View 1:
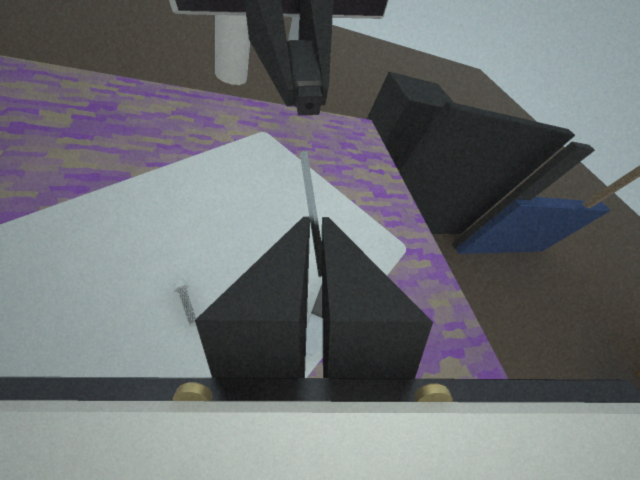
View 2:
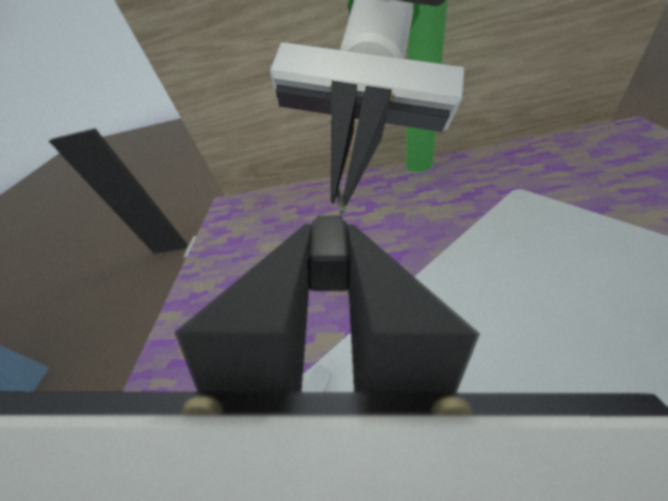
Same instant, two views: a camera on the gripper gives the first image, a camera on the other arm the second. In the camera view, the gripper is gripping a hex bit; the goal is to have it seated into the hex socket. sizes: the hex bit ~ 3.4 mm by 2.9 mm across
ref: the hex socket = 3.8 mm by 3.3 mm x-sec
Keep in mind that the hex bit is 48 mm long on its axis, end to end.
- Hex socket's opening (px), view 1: [309, 106]
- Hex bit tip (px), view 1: [303, 152]
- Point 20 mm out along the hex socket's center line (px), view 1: [317, 146]
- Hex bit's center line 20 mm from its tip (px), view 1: [311, 201]
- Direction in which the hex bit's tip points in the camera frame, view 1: [-0.15, -0.97, 0.20]
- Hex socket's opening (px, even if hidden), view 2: [329, 227]
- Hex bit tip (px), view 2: [341, 211]
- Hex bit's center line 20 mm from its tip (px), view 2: [340, 200]
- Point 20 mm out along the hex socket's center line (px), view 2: [329, 206]
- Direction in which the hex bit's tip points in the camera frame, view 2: [0.01, 0.39, -0.92]
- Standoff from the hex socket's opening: 20.4 mm
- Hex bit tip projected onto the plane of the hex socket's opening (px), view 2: [343, 233]
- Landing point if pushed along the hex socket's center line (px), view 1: [296, 111]
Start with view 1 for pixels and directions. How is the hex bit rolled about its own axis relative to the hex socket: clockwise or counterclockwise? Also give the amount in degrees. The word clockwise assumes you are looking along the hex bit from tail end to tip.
Hard to tell from this view: probably between 6 deg clockwise and 25 deg counterclockwise. I'd look again from closer, or from another side.
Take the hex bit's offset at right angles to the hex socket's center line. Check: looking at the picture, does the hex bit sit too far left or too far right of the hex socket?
Too far left
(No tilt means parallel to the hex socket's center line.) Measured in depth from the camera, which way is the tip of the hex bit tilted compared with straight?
Toward the camera
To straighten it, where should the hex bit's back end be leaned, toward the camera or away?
It should be leaned toward the camera.
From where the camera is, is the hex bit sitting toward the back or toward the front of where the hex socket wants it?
back
